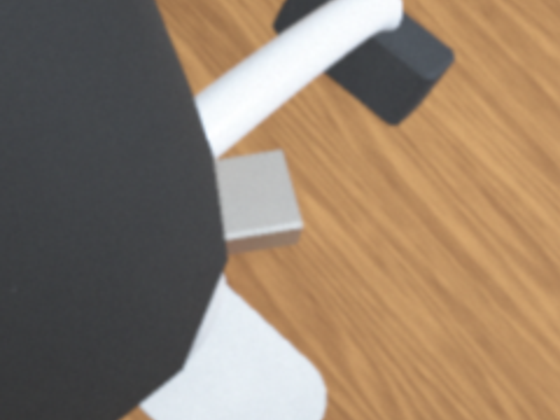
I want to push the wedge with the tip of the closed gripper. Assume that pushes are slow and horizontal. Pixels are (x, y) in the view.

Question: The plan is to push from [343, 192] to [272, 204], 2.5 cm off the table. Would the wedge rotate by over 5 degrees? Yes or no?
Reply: No
